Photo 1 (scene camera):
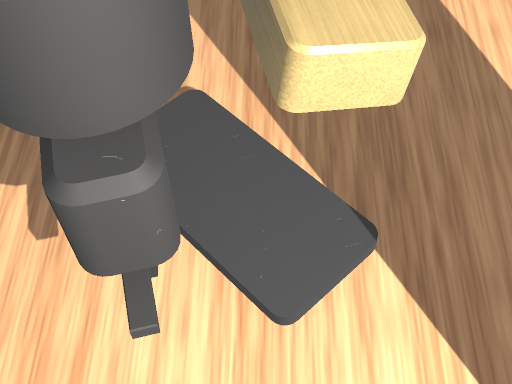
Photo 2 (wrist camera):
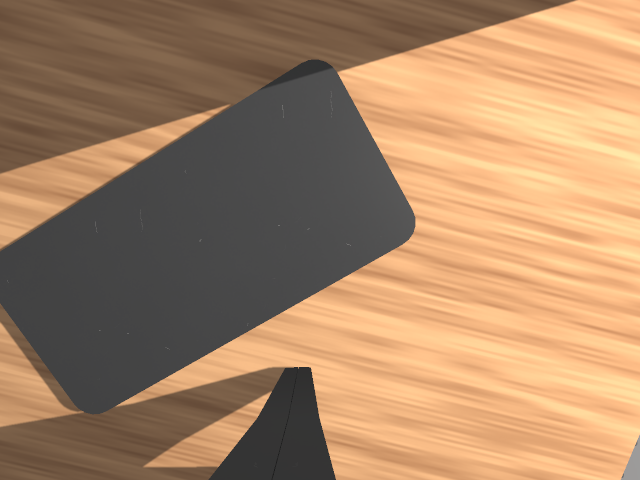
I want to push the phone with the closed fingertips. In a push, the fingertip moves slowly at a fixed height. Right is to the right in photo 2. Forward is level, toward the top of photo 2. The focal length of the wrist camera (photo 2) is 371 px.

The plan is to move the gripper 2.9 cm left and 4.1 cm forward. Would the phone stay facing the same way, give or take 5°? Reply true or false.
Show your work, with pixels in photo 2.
The push goes from (298, 371) to (213, 260).
In photo 2, it goes mostly up.
The center of mass is at (200, 248).
The push's line passes through the center of mass.
Pushing up, through the center of mass, slides it with almost no turn.
Answer: true

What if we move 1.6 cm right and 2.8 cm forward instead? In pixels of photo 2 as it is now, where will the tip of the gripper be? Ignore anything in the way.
(342, 296)
